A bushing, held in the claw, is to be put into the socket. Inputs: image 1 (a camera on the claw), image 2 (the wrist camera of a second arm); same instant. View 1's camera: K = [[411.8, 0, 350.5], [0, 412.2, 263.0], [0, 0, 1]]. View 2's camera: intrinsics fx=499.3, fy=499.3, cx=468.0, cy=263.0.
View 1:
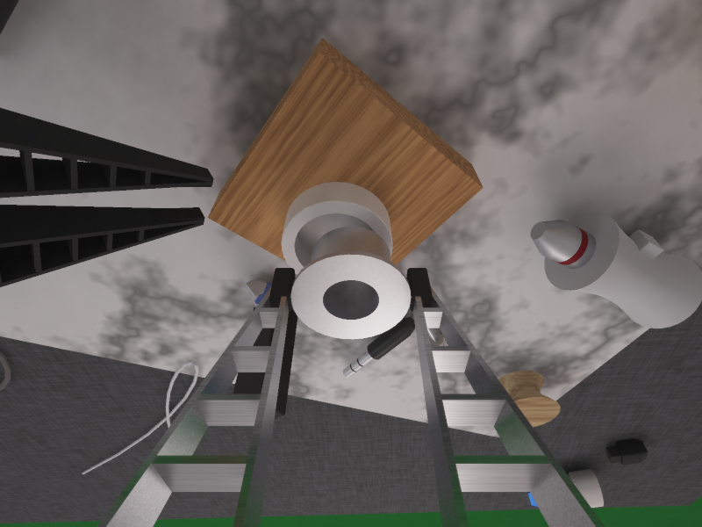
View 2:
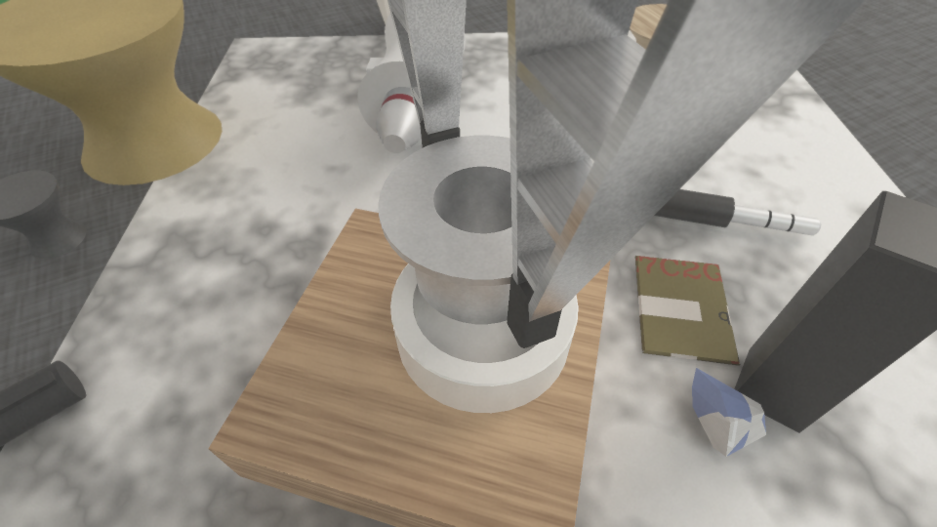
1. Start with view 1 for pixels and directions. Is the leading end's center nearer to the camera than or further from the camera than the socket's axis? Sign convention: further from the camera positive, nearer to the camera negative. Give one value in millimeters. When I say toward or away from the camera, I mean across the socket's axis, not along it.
1

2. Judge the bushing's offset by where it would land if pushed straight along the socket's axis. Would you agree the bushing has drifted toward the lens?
No

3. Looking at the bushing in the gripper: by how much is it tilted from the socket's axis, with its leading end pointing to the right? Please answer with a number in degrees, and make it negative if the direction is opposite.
0

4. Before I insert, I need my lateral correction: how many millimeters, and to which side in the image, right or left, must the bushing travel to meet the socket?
6 mm, left

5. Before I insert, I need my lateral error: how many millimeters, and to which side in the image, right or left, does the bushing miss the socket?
6 mm, right
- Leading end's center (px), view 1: (350, 258)
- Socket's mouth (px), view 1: (337, 249)
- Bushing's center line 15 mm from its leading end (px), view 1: (350, 284)
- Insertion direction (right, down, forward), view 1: [0.00, -0.65, 0.76]
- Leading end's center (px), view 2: (480, 269)
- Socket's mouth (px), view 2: (484, 299)
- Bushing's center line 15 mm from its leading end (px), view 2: (481, 226)
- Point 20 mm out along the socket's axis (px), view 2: (485, 244)
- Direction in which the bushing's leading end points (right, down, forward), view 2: [0.01, 0.64, 0.77]
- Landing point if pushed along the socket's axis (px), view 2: (480, 280)
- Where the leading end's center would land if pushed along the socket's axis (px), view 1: (350, 252)

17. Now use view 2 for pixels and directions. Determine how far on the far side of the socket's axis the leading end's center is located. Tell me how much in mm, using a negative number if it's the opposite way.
6

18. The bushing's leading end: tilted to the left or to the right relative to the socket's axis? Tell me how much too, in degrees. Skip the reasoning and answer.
0°
